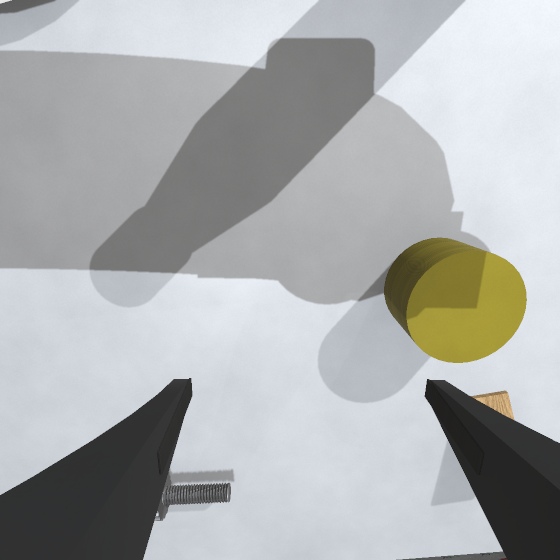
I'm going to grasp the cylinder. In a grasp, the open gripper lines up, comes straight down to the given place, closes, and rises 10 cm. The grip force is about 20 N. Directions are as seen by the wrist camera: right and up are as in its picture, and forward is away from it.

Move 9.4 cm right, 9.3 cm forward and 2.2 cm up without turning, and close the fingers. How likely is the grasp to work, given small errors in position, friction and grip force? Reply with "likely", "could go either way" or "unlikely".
unlikely

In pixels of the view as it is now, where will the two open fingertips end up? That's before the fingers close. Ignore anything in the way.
[404, 295] and [526, 296]

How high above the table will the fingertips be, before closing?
2.0 cm

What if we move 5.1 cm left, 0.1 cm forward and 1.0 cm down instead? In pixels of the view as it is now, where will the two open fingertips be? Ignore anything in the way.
[19, 420] and [251, 421]

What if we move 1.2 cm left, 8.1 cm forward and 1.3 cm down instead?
[206, 364] and [337, 364]

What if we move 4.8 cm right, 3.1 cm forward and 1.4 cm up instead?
[340, 324] and [518, 325]

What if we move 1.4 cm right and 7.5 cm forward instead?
[256, 341] and [391, 342]

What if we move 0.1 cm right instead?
[194, 386] and [428, 387]

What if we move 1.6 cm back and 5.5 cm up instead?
[175, 183] and [452, 186]

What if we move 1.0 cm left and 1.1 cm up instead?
[158, 350] and [392, 351]
